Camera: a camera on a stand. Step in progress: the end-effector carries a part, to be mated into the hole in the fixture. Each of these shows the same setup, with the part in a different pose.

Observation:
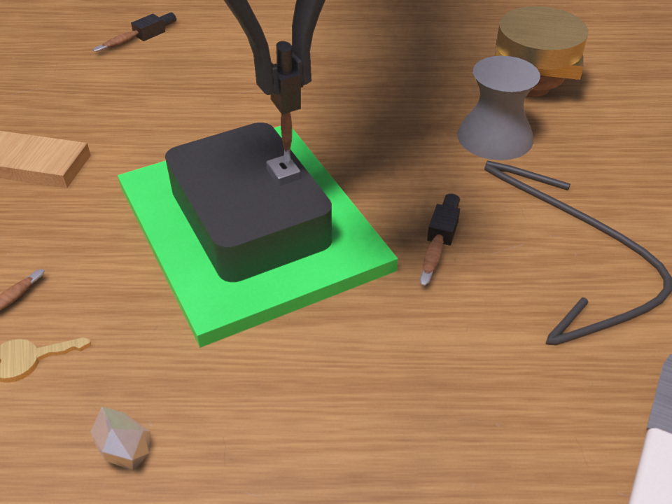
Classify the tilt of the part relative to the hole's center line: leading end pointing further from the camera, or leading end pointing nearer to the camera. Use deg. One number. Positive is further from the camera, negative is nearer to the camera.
4
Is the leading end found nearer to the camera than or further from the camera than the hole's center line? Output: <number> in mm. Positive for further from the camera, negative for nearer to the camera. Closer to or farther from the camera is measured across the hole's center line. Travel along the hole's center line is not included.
1.1

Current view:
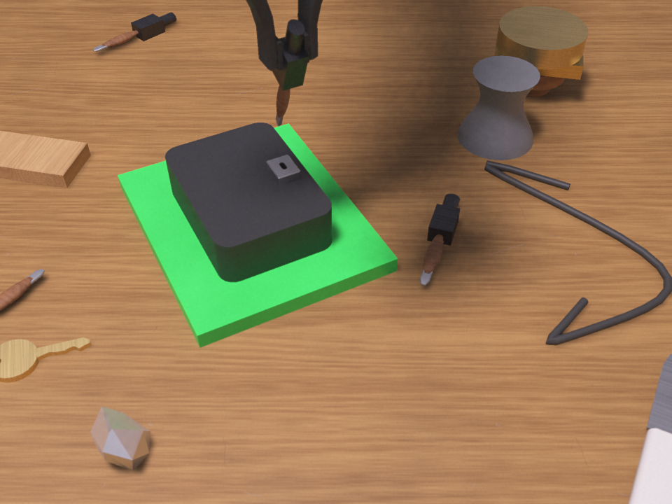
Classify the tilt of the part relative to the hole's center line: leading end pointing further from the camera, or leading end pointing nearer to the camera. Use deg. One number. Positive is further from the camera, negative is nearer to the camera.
19
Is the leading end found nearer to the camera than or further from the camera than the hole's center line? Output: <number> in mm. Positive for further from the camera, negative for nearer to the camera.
-0.4
